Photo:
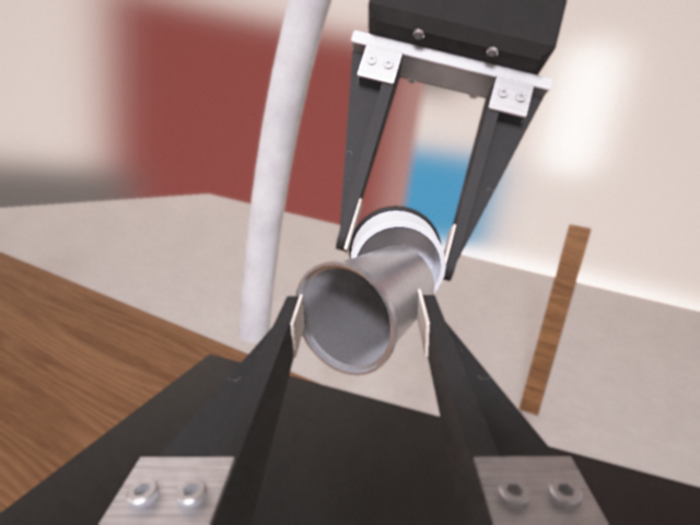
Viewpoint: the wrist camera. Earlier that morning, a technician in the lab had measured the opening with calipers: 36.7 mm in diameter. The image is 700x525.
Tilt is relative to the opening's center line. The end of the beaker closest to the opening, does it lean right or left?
It leans right.

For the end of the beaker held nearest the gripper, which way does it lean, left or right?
left

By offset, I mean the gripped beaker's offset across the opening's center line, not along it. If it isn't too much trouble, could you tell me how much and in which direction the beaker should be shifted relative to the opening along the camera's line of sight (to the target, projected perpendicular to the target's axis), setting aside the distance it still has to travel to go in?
2.8 mm toward the camera

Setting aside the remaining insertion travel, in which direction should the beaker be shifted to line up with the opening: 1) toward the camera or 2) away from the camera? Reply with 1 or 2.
1

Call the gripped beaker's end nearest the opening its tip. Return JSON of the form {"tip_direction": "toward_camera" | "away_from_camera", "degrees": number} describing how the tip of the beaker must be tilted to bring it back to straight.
{"tip_direction": "toward_camera", "degrees": 9}

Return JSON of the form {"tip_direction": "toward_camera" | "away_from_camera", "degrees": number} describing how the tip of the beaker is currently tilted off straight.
{"tip_direction": "away_from_camera", "degrees": 9}
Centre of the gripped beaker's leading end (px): [399, 281]
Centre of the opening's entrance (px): [397, 267]
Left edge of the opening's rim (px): [355, 275]
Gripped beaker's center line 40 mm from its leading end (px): [345, 317]
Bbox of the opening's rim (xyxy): [355, 226, 440, 306]
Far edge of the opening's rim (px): [404, 305]
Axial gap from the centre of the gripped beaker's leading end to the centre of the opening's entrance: 8.8 mm
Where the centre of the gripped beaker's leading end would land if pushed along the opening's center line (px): [398, 273]
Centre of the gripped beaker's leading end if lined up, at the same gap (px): [399, 275]
